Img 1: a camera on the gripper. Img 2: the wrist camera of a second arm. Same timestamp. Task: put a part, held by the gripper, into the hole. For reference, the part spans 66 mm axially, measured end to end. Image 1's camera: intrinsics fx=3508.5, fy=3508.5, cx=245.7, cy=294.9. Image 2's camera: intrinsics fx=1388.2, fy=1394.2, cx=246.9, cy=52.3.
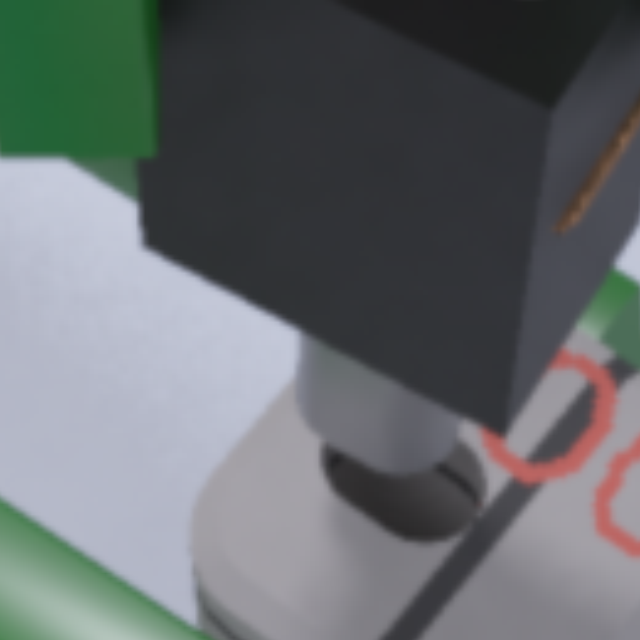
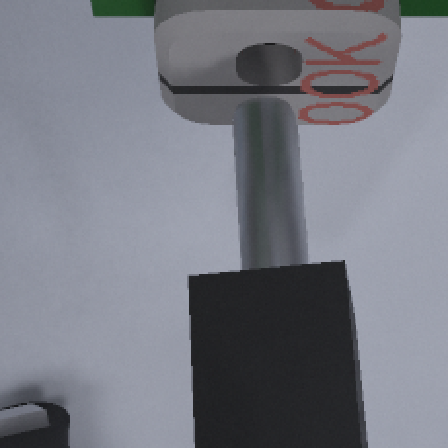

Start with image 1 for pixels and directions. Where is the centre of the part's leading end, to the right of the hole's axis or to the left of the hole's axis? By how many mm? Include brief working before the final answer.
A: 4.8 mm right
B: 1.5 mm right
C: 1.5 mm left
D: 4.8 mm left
Tip at [377, 416], hole at [403, 470]
Gap along the axis ≈ 6.2 mm
Pushed straight in, it lands at [376, 462]
Its miss has a component of 27.1 px to the left
Scale that way ≈ 18.32 px/mm
Offset = 27.1 / 18.32 = 1.5 mm
Final answer: C
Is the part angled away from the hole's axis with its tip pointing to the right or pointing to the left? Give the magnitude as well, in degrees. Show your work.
Tip at [377, 416]
30 mm back along its center line: [400, 119]
If it were straight, that would be at [384, 149]
The difference has a component of 14.8 px to the right
At about 22.01 px/mm, that's 14.8 / 22.01 = 0.7 mm
Its rear end leans asin(0.7 / 30) = 1° that way, so its tip points to the left
Final answer: 1 deg left
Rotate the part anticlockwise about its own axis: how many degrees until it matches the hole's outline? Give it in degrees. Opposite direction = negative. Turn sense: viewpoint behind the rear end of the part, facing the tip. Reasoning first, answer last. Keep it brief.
Across its tip, its midline runs from [312, 381] to [443, 451]
Matched to the hole, that would run from [317, 374] to [438, 458]
So it's rolled about 7° anticlockwise
Final answer: -7
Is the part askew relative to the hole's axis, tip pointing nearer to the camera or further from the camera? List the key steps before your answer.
If it were straight, the part would be seen about 24° from end-on
It's seen about 27° from end-on
Its rear end leans 27 - 24 = 3° further from the camera, so its tip points nearer to the camera
Final answer: nearer
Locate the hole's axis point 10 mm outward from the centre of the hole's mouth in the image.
[406, 395]
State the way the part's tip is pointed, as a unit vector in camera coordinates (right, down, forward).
[0.00, 0.48, 0.88]
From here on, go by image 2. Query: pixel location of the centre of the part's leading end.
[264, 114]
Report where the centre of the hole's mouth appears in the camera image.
[269, 65]
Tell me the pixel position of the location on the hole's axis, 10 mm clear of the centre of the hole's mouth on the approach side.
[269, 155]
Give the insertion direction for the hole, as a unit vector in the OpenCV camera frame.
[0.00, -0.89, 0.46]
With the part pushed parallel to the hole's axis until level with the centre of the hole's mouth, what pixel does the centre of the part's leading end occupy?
[264, 58]
